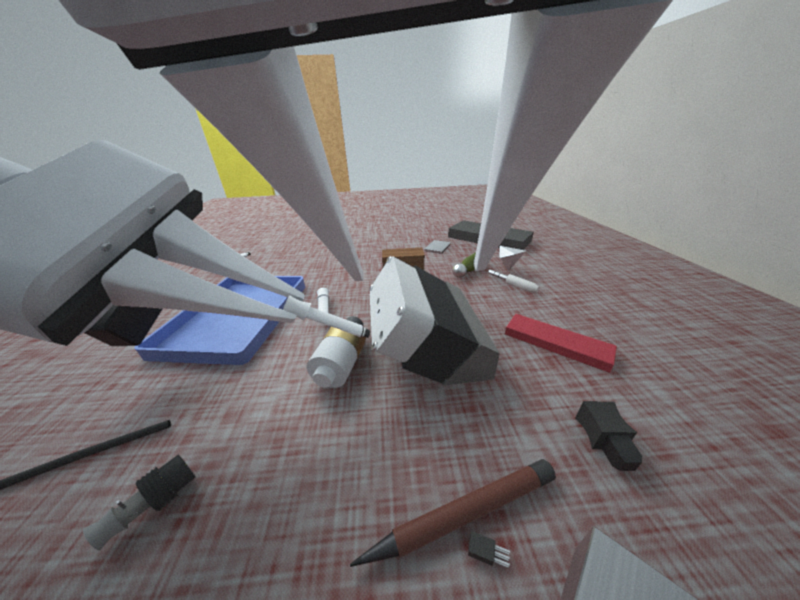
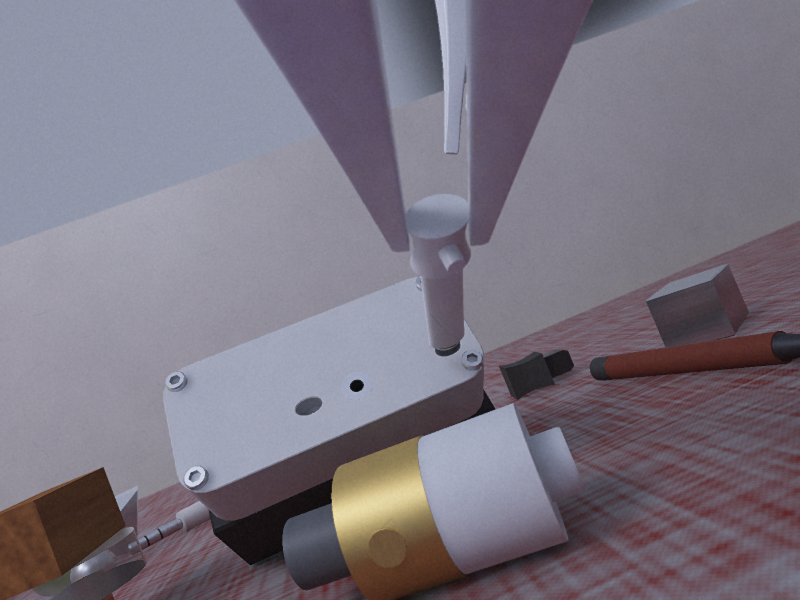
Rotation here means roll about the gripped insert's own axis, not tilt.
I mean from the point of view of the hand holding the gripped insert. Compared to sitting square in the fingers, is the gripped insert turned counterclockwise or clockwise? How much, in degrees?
20° counterclockwise
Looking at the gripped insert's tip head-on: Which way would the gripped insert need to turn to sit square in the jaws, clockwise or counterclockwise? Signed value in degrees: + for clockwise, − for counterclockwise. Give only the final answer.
-20
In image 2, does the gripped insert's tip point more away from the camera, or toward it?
away
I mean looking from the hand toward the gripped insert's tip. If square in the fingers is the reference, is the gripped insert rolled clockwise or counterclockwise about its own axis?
counterclockwise
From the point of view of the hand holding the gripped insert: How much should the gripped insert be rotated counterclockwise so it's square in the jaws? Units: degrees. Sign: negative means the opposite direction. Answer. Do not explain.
-20
